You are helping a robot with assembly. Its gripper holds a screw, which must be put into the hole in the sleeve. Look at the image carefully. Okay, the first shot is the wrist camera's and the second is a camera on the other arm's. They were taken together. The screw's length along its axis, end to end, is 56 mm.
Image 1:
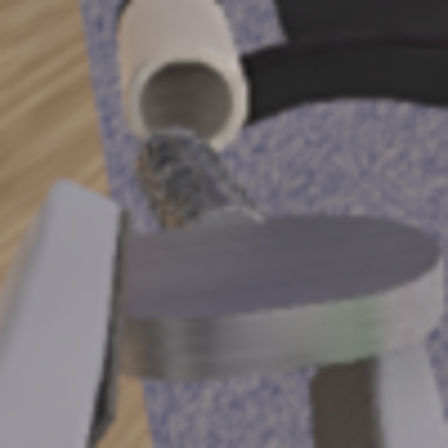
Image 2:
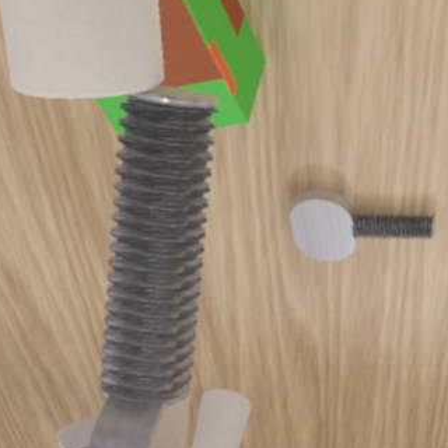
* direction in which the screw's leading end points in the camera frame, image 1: [-0.19, -0.15, 0.97]
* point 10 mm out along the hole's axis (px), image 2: x=100, y=184
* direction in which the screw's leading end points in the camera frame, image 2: [0.14, -0.94, -0.30]
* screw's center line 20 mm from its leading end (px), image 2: x=154, y=283
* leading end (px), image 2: x=170, y=91
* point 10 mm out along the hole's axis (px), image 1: x=192, y=137
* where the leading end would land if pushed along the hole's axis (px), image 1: x=174, y=163
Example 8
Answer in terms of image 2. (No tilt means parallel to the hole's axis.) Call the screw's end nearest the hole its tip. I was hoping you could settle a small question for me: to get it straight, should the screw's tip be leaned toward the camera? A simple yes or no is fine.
Yes
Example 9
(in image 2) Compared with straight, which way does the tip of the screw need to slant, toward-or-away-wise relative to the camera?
Toward the camera
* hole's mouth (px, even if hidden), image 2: x=89, y=84
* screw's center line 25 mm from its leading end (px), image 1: x=215, y=231
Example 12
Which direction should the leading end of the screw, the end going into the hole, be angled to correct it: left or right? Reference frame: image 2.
left
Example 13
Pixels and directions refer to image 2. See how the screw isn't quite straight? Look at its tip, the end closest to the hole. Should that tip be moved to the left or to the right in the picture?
Left
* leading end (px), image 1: x=174, y=166
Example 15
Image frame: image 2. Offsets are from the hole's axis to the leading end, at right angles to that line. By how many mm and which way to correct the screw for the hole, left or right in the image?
7.7 mm left
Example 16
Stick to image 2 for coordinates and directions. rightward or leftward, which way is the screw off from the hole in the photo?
rightward
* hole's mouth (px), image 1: x=186, y=103
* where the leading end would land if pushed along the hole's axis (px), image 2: x=169, y=81
